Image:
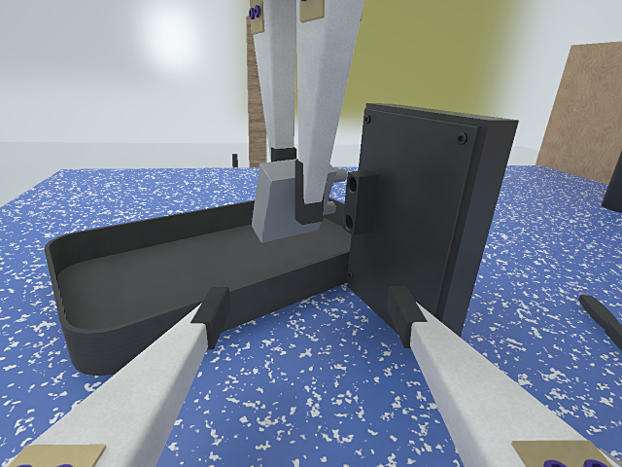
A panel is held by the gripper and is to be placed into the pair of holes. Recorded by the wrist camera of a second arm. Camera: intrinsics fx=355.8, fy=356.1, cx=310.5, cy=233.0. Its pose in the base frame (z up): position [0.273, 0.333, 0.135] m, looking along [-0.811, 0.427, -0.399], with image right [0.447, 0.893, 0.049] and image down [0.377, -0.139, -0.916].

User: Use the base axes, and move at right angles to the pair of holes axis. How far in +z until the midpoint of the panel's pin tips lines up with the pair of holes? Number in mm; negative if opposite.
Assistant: -8
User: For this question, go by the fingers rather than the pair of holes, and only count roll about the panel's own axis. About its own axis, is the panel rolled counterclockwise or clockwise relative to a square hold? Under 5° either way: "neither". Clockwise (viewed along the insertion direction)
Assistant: Clockwise
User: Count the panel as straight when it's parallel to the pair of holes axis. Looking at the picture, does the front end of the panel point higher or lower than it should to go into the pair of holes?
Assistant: higher
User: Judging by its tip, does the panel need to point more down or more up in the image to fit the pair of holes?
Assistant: down
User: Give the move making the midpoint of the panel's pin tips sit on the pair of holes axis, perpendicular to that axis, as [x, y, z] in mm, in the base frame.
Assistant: [-0.6, 0.0, -8.5]
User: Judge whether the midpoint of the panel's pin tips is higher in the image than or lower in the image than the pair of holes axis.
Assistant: Higher
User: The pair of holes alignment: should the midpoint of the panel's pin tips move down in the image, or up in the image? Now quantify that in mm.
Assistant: Down, 8 mm
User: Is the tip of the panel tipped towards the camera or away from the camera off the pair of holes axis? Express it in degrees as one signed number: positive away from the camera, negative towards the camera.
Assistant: 3
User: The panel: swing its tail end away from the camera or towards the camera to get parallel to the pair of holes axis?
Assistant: Away
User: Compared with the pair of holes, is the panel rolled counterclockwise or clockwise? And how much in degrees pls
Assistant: Clockwise, 22°
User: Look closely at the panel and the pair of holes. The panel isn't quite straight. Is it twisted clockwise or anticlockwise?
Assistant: clockwise
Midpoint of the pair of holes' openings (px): (350, 204)
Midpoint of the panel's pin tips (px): (338, 191)
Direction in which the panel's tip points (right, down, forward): [0.86, -0.20, 0.47]
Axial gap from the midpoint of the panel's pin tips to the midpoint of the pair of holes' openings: 9 mm
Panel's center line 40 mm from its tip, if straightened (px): (270, 198)
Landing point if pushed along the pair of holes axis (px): (351, 190)
